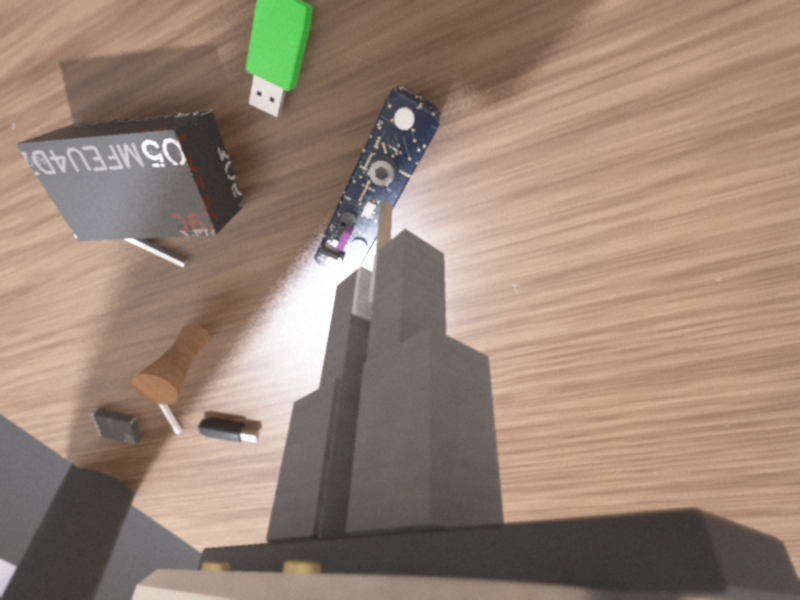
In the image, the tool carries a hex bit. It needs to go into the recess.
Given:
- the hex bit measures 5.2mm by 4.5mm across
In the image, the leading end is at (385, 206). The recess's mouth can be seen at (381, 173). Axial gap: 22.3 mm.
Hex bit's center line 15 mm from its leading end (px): (384, 233)
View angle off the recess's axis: 21°
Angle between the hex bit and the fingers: 6°
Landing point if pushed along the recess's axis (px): (392, 182)
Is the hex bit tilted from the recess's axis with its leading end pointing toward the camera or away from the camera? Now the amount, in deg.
9° toward
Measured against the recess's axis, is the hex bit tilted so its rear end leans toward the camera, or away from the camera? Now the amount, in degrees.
9° away
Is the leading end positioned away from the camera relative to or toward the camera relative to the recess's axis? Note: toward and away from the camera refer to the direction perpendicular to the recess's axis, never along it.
Away
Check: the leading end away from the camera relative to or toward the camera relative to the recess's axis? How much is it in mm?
1.8 mm away
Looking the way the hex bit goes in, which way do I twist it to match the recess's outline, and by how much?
Counterclockwise, 13°
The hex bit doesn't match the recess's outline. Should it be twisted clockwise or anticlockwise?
anticlockwise
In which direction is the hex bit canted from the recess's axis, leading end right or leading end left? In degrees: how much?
9° left
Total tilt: 12°
